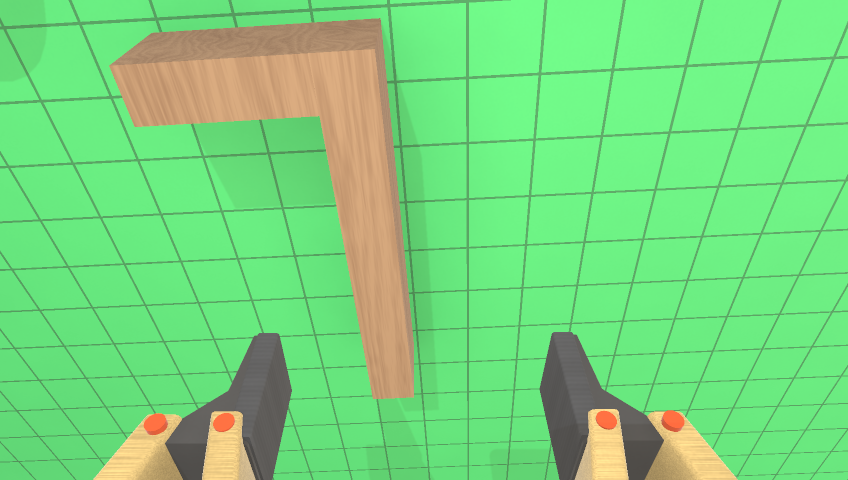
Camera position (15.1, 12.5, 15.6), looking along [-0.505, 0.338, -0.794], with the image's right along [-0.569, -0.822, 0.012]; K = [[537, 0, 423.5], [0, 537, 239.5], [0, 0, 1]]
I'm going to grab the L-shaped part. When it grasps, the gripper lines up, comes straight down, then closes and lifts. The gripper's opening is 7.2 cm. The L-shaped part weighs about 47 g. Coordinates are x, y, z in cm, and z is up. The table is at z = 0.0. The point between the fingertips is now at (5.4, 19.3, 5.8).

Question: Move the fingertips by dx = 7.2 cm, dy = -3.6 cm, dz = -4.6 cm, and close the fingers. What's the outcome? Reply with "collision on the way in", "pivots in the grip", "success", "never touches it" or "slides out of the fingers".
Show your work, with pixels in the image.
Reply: Open fingertips: (229, 14) and (510, 16)
Their height above the table: 1.2 cm
Way in: a finger hits the L-shaped part at (202, 80).
Answer: collision on the way in
